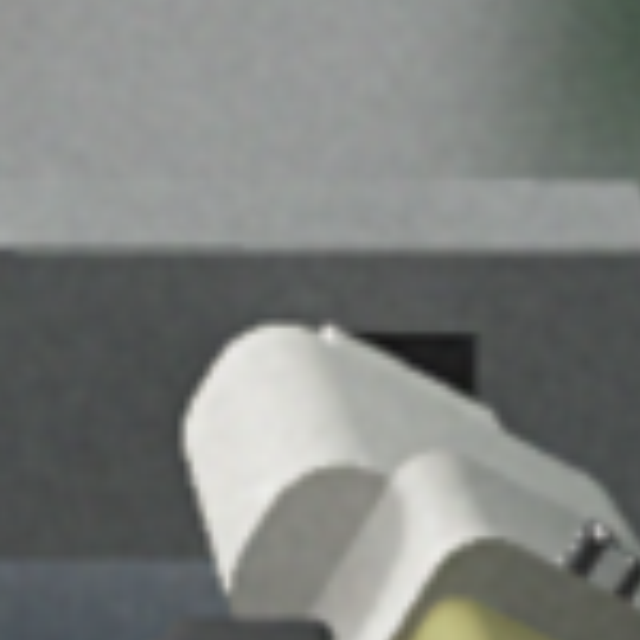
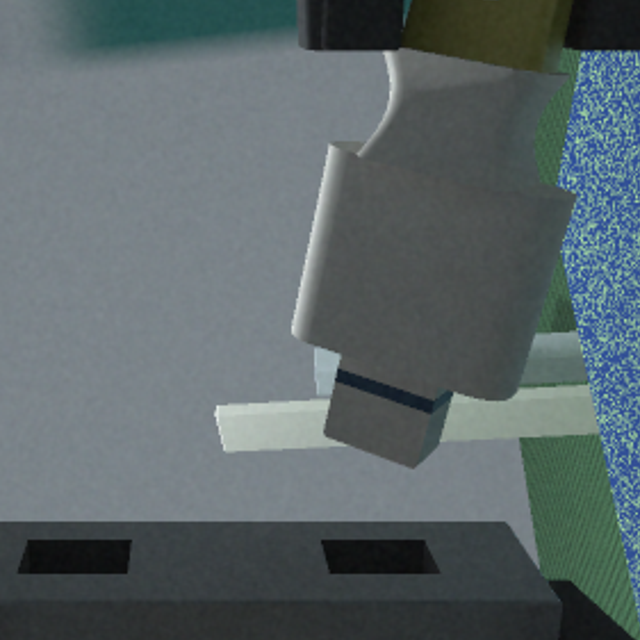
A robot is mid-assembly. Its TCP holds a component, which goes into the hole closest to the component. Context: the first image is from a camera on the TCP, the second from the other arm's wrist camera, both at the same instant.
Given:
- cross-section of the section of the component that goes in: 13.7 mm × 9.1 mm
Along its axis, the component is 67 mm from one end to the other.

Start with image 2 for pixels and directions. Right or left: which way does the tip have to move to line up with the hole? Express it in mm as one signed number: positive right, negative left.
0.8
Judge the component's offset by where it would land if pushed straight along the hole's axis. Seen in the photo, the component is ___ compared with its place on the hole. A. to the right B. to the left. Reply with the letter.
B
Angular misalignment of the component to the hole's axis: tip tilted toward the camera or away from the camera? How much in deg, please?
2.4° away
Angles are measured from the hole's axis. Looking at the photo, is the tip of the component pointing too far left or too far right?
It's pointing too far left.
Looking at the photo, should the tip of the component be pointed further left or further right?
It should be pointed further right.
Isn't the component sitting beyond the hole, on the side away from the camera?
Yes
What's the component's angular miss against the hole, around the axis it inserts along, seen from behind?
30.6 degrees clockwise
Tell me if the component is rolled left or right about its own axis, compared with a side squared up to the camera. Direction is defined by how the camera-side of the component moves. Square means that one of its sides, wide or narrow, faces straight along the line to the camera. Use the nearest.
left
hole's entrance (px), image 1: [378, 400]
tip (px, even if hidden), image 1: [375, 420]
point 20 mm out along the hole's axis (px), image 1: [379, 476]
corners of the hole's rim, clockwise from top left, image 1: [278, 332], [478, 332], [476, 467], [278, 466]
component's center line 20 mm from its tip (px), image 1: [425, 525]
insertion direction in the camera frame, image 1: [-0.01, -0.17, 0.98]
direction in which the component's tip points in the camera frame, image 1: [-0.16, -0.24, 0.96]
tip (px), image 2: [380, 443]
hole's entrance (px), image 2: [378, 556]
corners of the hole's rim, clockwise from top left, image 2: [320, 540], [424, 540], [441, 574], [329, 574]
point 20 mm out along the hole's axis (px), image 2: [387, 422]
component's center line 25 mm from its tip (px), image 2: [424, 270]
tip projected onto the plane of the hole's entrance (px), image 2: [373, 547]
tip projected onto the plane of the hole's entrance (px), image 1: [374, 363]
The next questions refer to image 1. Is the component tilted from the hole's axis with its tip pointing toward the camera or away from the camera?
toward
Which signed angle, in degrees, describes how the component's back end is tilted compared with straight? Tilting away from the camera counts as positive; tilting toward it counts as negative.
+4.4°
